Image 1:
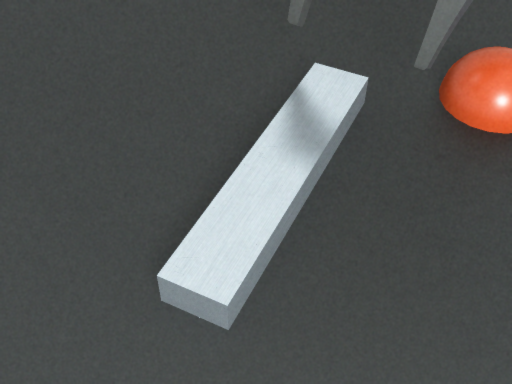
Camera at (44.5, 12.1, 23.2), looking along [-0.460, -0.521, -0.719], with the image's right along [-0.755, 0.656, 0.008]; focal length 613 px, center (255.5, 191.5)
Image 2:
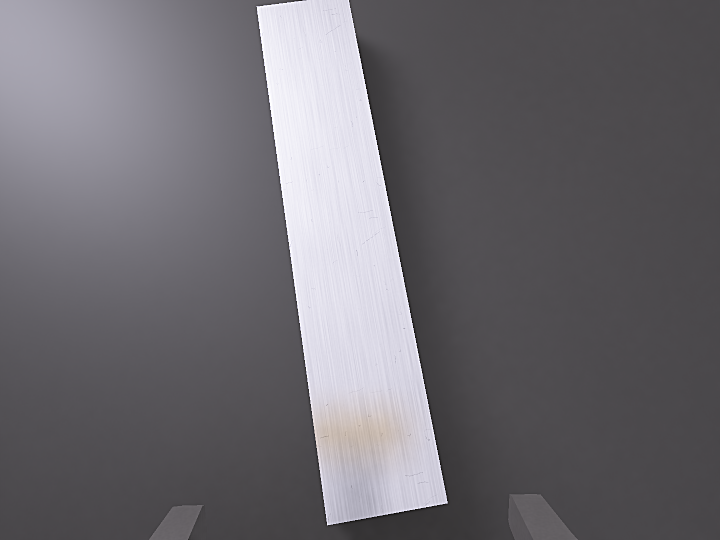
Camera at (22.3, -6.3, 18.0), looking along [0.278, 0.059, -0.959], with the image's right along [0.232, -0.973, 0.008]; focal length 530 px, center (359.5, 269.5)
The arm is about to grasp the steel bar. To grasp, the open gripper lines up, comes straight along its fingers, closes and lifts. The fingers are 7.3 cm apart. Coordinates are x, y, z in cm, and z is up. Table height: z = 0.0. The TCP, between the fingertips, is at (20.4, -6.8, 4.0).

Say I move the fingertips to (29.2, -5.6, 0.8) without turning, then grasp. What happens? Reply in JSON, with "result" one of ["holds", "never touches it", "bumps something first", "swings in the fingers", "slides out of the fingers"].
{"result": "holds"}
